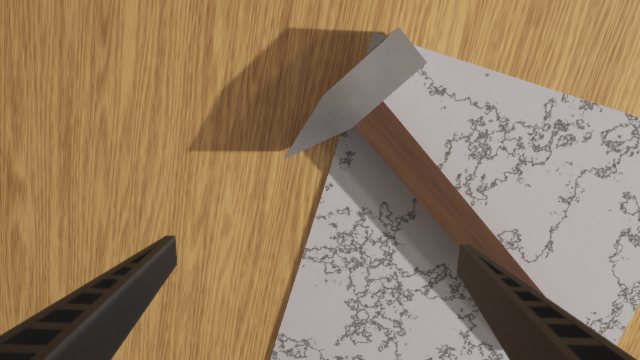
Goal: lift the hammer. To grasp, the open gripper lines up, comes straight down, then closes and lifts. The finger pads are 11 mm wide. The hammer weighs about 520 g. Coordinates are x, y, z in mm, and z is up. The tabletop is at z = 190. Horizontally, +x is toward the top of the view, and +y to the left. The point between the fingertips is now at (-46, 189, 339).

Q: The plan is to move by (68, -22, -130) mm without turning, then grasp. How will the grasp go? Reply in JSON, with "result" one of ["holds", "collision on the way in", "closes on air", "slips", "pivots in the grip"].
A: {"result": "pivots in the grip"}

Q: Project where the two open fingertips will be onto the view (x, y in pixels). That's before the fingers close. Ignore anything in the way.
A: (276, 59) and (435, 64)

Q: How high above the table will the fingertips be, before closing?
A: 19 mm

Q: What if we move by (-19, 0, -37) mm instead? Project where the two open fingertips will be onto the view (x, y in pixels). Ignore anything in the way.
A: (208, 254) and (428, 261)

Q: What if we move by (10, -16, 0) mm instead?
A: (219, 223) and (506, 232)

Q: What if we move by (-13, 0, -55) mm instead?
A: (218, 228) and (419, 234)
